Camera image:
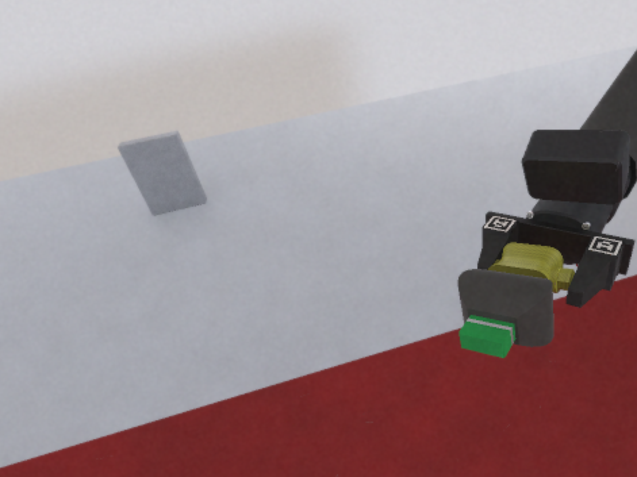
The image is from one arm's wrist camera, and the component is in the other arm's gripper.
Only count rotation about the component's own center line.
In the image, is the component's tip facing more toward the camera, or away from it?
Toward
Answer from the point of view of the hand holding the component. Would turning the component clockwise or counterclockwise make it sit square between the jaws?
Counterclockwise
